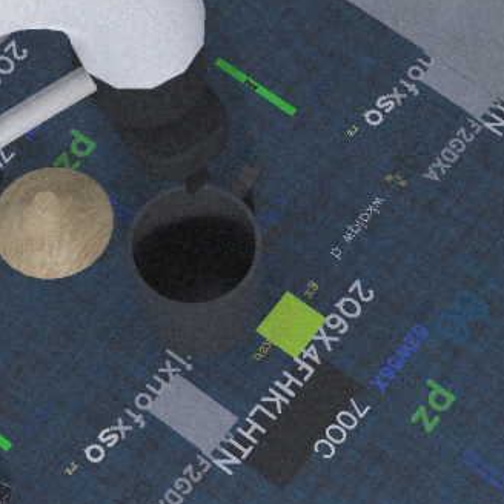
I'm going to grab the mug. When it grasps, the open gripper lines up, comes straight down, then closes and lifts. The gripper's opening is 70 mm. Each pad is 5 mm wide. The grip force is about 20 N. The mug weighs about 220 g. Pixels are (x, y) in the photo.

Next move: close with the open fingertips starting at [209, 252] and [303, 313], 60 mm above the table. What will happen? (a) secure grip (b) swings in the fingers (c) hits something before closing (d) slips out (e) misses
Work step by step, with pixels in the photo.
Way in: clear.
The fingers overlap it by 26 mm from their tips.
Width at the pads: 4 mm
Once gripped, the pads press on it about 5° from head-on.
Weight: about 220 g
Center of mass: [203, 268], 38 mm horizontally from the middle of where it's gripped
The pads can hold that.
Answer: a
